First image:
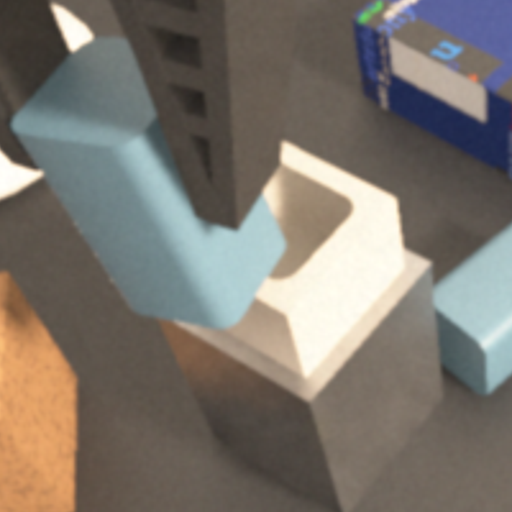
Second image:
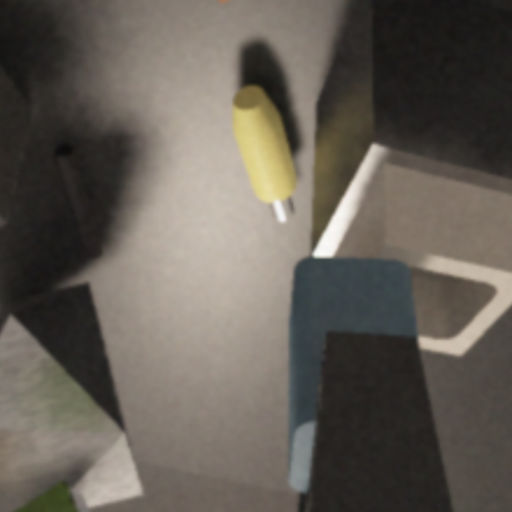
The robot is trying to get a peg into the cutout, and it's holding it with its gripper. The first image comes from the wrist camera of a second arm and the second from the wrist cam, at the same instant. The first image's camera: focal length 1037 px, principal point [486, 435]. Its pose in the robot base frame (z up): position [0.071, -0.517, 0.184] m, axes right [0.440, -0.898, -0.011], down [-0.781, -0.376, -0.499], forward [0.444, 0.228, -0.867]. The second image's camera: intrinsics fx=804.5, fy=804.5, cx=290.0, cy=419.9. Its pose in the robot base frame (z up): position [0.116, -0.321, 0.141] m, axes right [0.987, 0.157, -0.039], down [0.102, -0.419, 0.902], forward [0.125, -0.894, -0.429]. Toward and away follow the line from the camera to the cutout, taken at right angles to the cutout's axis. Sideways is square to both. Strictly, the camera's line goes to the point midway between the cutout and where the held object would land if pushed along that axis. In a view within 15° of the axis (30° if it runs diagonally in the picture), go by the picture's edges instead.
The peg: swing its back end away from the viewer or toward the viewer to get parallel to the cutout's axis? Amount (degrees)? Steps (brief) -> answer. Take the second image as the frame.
Tip at [347, 299]
10 mm back along its center line: [349, 343]
If it were straight, that would be at [346, 349]
The difference has a component of 5.1 px toward the viewer
At about 3.1 px/mm, that's 5.1 / 3.1 = 1.6 mm
Its back end leans asin(1.6 / 10) = 9° that way, so its tip points away from the viewer
Final answer: away, 9°
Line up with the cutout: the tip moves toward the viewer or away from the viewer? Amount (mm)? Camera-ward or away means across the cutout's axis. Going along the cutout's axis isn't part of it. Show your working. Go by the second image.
The second image: tip at [347, 299], cutout at [426, 305]
The first image: tip at [208, 273], cutout at [274, 217]
Let g be the gap along the axis, d the offset away from the second image's camera, and s the offset to the right in the second image
s ≈ -13.8 mm
In the second image it looks -2.0 mm out along the axis: 0.83 g + 0.55 d + 0.03 s = -2.0
In the first image it looks -11.6 mm across the axis (right is positive): 0.89 d + 0.47 s = -11.6
Solving: g = 1.9 mm, d = -5.7 mm
Final answer: away, 5.7 mm
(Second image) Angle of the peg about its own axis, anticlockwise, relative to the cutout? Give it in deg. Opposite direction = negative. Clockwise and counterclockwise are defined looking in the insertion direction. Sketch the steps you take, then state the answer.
Across its tip, its midline runs from [290, 297] to [403, 301]
Matched to the cutout, that would run from [293, 288] to [399, 310]
So it's rolled about 13° anticlockwise
Final answer: 13
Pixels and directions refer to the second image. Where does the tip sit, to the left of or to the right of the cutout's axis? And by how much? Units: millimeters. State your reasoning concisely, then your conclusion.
Tip at [347, 299], cutout at [426, 305]
Gap along the axis ≈ 2.1 mm
Pushed straight in, it lands at [347, 289]
Its miss has a component of 79.3 px to the left
Scale that way ≈ 5.73 px/mm
Offset = 79.3 / 5.73 = 13.8 mm
Final answer: left, 13.8 mm
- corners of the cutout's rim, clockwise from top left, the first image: [185, 232], [266, 154], [362, 203], [283, 287]
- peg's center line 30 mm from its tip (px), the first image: [118, 107]
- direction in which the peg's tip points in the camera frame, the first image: [0.16, 0.57, 0.81]
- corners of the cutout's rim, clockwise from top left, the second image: [397, 262], [505, 286], [452, 342], [355, 323]
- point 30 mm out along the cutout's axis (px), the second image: [433, 461]
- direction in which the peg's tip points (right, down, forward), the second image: [0.00, -0.82, 0.58]
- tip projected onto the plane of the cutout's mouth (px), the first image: [211, 281]
